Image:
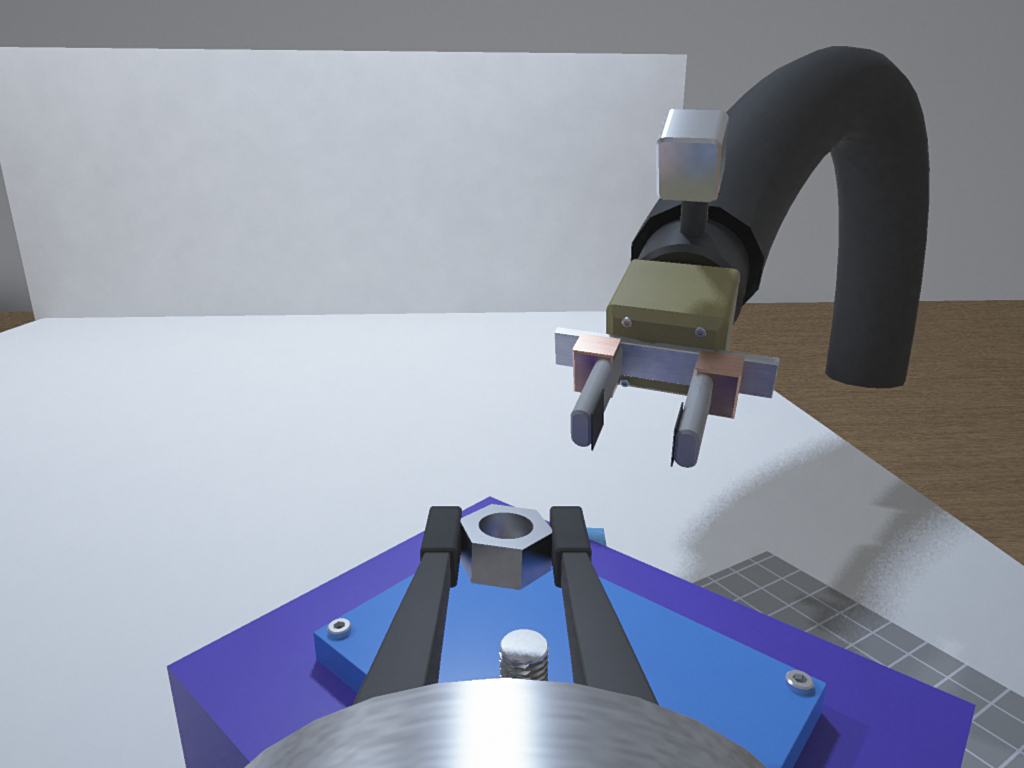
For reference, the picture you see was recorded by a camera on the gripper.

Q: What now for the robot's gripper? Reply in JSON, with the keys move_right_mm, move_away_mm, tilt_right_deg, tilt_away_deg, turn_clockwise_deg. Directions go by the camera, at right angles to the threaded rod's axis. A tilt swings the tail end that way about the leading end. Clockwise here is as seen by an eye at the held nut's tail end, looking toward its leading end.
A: {"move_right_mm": 4.8, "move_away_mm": -3.3, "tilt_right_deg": -2, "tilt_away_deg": -2, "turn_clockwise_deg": 0}
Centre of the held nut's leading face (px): (504, 564)
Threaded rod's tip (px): (524, 644)
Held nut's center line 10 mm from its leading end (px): (505, 526)
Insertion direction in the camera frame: [0.00, 0.95, 0.30]
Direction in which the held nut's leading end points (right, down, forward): [-0.04, 0.97, 0.26]
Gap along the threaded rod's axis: 19.8 mm
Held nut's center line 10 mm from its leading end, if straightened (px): (504, 526)
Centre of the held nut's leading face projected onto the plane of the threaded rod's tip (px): (504, 635)
